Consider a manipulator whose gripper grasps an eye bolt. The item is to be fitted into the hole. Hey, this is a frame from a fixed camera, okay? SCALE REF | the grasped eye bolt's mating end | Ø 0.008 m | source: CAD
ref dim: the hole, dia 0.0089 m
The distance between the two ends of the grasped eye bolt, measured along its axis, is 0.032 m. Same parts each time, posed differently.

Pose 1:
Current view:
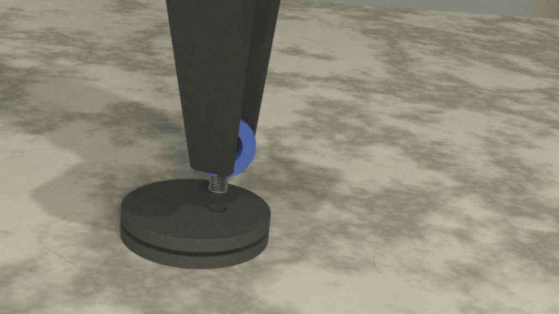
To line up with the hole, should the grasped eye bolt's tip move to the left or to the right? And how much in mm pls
0 mm
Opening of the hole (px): [216, 208]
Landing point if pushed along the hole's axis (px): [216, 208]
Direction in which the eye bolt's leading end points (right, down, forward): [-0.17, 0.94, 0.28]

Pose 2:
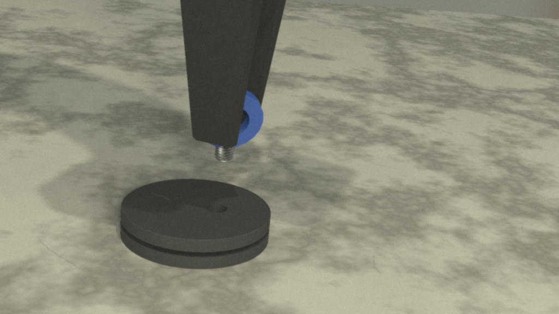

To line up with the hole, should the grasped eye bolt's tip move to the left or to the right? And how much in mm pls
Left, 1 mm
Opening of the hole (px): [216, 208]
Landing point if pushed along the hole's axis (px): [219, 207]
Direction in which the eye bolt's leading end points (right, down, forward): [-0.19, 0.79, 0.58]

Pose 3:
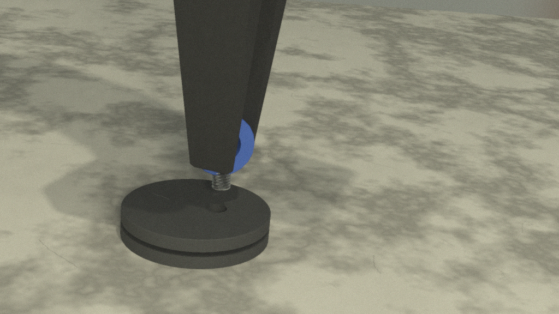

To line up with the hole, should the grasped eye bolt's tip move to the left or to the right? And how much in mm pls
Left, 1 mm
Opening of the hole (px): [216, 208]
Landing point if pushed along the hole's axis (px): [219, 207]
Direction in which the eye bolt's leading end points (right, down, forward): [-0.05, 0.94, 0.34]

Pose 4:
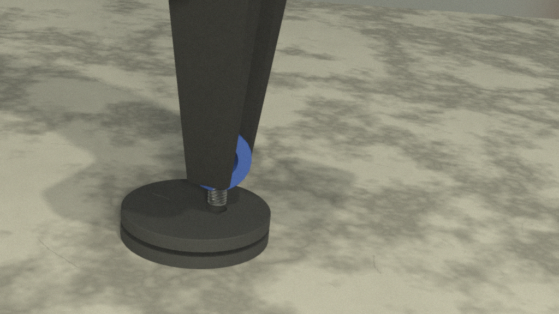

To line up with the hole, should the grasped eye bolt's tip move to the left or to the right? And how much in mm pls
0 mm
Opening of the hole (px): [216, 208]
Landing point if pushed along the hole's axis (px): [216, 208]
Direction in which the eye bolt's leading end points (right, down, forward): [-0.09, 0.93, 0.34]

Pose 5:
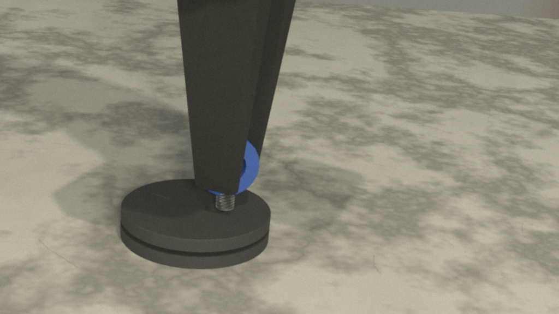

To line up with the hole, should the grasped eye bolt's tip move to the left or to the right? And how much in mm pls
Left, 3 mm
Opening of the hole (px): [216, 208]
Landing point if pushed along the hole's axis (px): [224, 207]
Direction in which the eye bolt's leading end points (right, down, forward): [-0.09, 0.93, 0.34]

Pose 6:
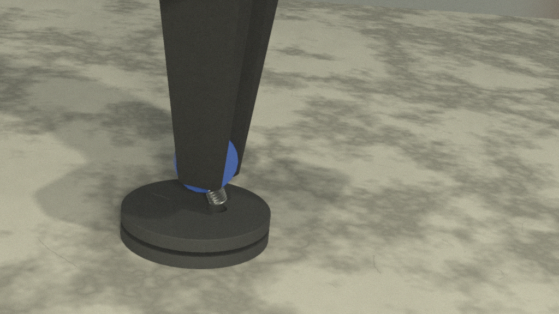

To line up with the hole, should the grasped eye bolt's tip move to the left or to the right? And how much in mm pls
Left, 1 mm
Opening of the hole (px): [216, 208]
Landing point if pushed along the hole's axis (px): [217, 207]
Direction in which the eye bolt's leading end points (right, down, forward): [0.23, 0.87, 0.44]
